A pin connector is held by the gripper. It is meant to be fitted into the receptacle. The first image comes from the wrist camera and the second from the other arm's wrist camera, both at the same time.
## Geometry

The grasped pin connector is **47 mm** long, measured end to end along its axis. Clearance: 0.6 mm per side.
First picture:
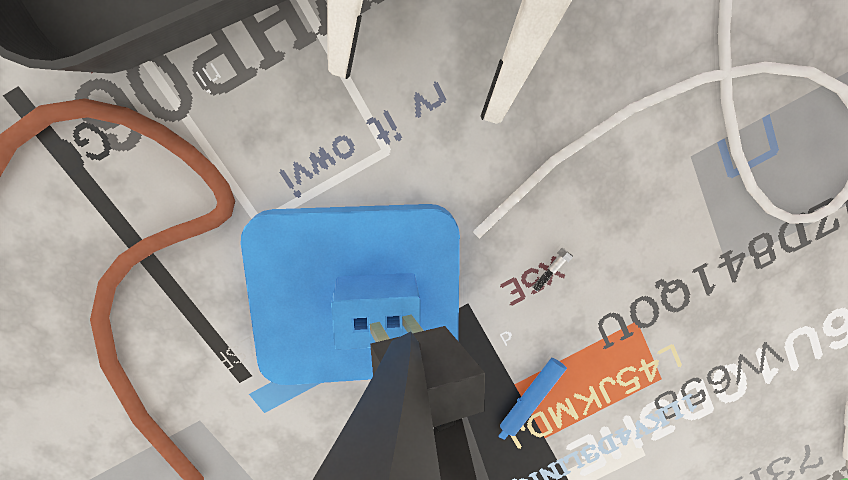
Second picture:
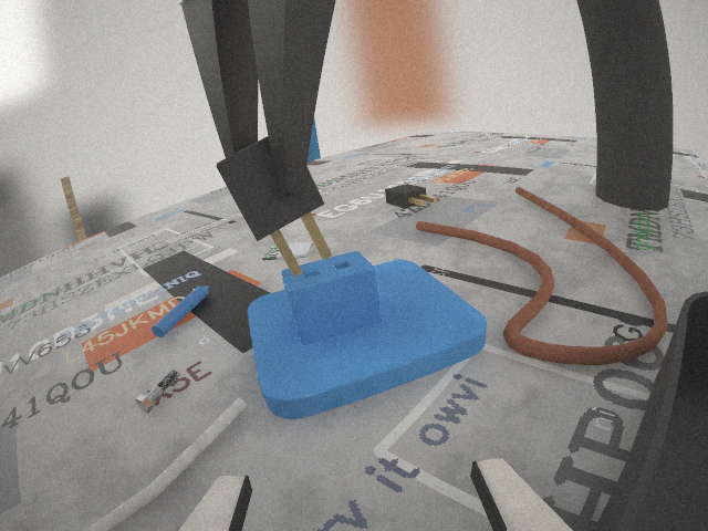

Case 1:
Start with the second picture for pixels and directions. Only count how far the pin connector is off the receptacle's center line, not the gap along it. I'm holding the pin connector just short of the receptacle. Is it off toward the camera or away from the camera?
It's off toward the camera.
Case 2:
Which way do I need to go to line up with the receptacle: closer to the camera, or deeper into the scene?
Deeper into the scene.
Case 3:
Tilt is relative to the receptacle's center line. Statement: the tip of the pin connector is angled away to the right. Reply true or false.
true
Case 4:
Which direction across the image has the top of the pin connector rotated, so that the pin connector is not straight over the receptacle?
Left
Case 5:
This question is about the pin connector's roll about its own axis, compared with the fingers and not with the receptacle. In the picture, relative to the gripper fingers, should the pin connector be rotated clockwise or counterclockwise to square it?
It should be rotated counterclockwise.
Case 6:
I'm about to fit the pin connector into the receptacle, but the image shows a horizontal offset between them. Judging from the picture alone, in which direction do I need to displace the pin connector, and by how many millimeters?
Right, 4.7 mm.
